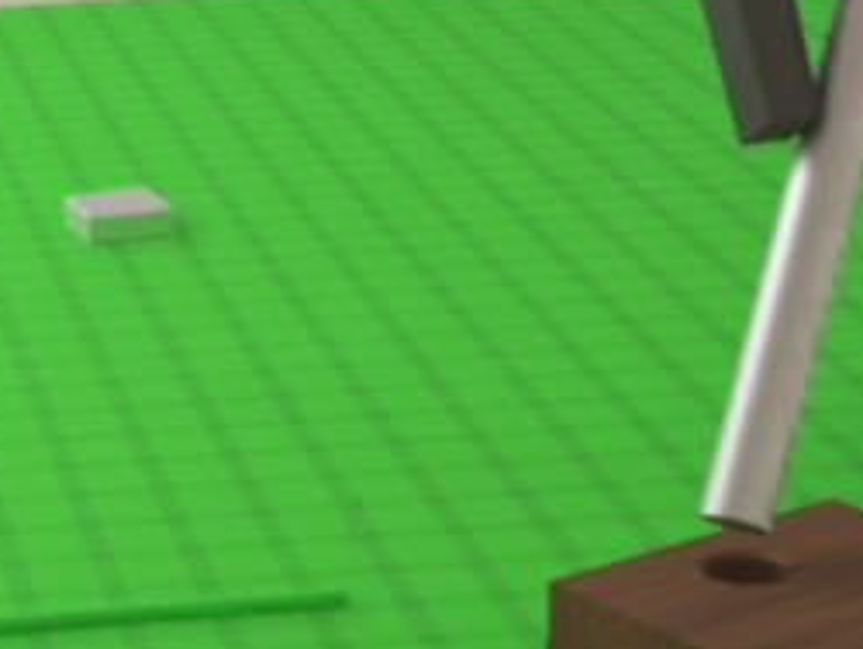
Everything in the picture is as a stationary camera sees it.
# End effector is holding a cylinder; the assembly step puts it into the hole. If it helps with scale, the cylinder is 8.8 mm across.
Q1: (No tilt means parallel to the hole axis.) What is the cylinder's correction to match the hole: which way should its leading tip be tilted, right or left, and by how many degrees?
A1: Right, 11.6 degrees
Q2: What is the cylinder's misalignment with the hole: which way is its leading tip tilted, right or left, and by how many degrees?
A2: Left, 11.6 degrees
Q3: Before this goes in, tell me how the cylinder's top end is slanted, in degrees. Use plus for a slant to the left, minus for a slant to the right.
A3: -11.6°
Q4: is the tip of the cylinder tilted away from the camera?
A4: no
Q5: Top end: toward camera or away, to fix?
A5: toward
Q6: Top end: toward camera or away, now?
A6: away
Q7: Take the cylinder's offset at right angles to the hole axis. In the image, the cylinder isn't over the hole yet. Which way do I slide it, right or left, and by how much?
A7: Right, 1.8 mm
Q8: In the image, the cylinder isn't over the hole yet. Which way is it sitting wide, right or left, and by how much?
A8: Left, 1.8 mm
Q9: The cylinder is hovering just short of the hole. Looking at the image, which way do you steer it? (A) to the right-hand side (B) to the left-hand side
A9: A
